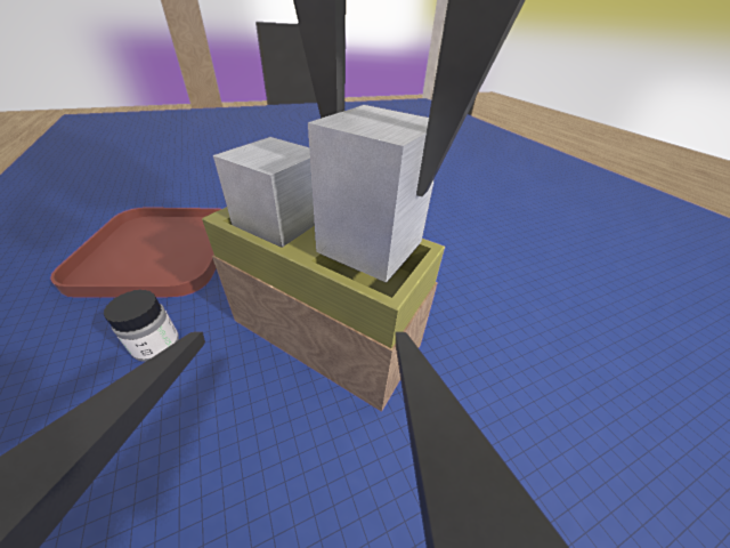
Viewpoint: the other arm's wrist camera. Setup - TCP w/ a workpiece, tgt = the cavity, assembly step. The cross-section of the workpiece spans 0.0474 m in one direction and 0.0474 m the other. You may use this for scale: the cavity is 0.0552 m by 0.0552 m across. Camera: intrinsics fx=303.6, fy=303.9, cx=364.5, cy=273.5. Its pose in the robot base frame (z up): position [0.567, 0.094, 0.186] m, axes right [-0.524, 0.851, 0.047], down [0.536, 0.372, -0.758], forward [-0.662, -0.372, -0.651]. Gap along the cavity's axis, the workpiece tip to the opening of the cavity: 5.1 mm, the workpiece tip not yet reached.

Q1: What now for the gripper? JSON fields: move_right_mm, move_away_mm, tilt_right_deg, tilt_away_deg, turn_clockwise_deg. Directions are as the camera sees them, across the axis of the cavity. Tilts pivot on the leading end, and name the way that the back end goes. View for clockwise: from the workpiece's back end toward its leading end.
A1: {"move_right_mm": 2.3, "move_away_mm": -1.2, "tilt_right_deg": 0, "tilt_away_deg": 0, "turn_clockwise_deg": 0}
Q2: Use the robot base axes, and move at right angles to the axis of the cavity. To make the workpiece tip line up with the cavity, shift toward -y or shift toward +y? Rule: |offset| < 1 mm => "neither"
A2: +y
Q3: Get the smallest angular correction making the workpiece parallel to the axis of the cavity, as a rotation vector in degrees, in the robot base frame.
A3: [0, 0, 0]
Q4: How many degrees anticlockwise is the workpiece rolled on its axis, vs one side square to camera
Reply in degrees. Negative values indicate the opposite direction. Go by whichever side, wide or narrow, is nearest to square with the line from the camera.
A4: -28
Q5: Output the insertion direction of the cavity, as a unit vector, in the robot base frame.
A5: [0.00, 0.00, -1.00]
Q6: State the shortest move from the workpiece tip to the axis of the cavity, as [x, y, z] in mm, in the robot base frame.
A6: [0.0, 2.6, 0.0]
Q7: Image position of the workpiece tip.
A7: [370, 246]
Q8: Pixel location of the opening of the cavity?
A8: [373, 254]
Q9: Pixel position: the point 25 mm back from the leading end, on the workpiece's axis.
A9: [373, 210]
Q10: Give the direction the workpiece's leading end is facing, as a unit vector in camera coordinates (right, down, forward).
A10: [-0.05, 0.76, 0.65]
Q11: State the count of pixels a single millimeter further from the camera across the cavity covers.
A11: 1.0
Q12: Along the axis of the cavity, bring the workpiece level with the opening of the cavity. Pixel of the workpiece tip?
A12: [370, 253]
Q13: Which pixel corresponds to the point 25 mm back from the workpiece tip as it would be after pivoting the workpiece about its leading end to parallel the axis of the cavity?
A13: [373, 210]
